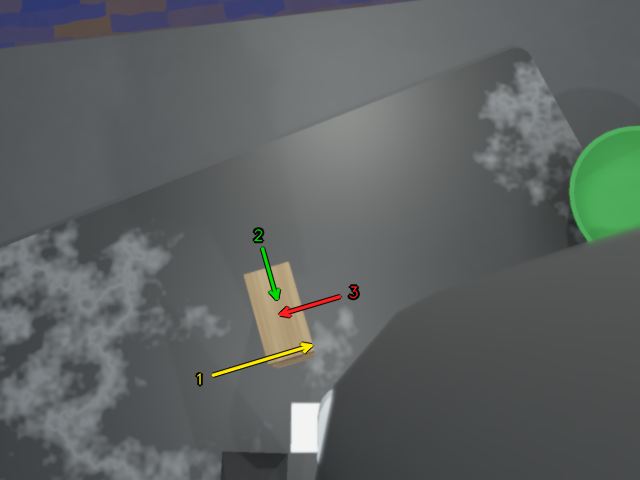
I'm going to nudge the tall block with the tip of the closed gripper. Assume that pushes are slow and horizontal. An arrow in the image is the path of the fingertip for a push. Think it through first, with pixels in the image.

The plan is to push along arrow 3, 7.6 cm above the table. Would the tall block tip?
Center of mass: [282, 320]
Path: [339, 296] to [281, 314]
The push is 7.6 cm up, and the edge of the base is 1.2 cm past the center of mass.
Tipping takes table friction over about 0.2, and most tables have more.
Answer: Yes.
